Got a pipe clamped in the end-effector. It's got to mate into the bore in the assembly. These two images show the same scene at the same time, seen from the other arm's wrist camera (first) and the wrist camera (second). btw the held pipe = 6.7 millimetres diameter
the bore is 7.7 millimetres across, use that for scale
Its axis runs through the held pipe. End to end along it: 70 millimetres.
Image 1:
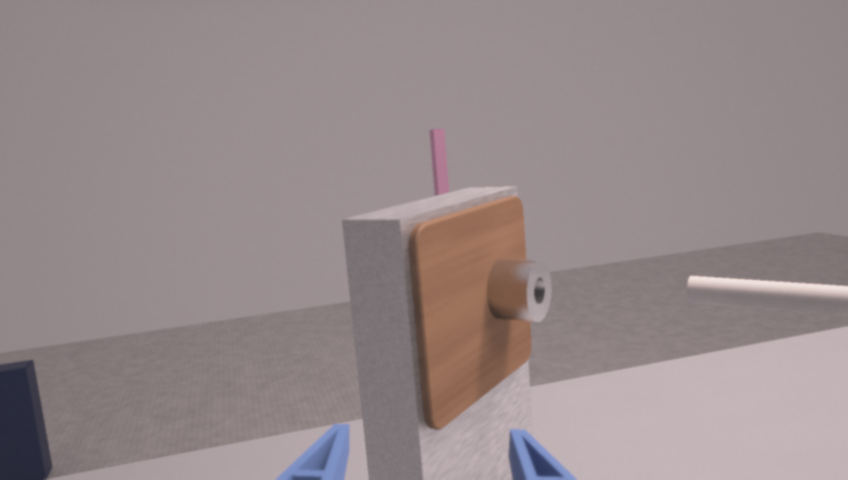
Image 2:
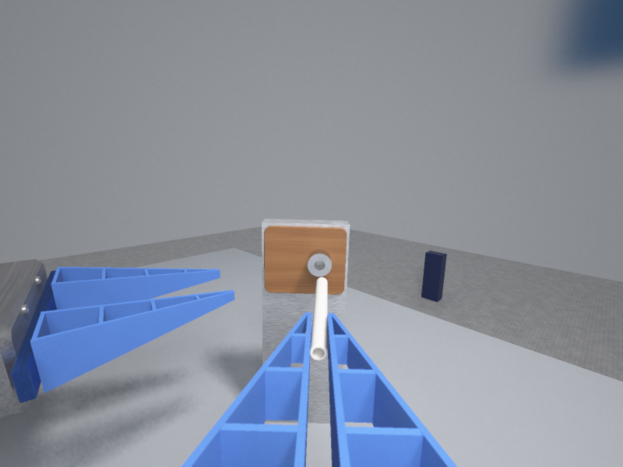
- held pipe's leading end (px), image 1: [690, 289]
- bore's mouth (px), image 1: [539, 291]
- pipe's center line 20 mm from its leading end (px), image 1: [778, 296]
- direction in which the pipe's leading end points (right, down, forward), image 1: [-0.83, -0.04, 0.55]
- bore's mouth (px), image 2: [319, 265]
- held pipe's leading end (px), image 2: [321, 282]
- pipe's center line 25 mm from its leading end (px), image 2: [321, 301]
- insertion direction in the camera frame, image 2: [0.01, -0.20, 0.98]
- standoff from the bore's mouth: 4.03 cm
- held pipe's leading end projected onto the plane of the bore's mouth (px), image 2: [321, 262]
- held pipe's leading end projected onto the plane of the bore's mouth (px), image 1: [540, 282]

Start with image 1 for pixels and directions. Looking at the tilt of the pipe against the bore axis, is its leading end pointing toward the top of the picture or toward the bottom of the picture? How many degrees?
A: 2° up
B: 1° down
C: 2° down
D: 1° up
A

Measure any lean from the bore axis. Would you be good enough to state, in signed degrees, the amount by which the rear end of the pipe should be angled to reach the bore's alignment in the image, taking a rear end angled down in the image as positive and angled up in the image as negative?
-2°

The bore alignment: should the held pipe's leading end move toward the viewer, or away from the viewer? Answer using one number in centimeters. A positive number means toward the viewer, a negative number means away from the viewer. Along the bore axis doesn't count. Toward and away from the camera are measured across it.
0.06
